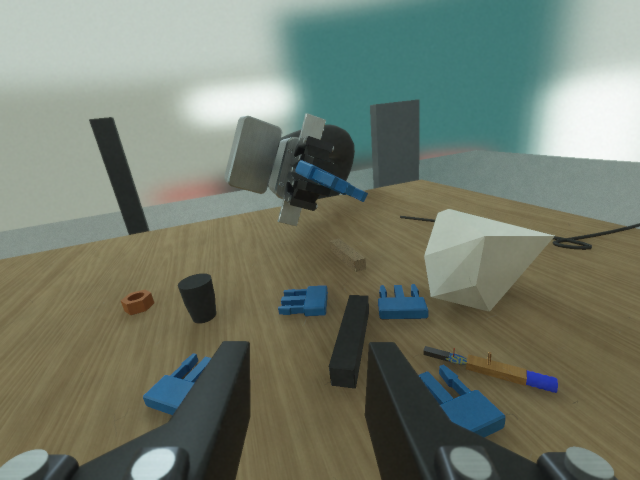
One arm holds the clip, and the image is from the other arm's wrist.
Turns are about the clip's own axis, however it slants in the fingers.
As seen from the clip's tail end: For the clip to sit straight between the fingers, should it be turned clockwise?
Yes
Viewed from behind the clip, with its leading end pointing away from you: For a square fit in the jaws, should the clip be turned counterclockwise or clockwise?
Clockwise
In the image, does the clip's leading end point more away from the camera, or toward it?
Toward
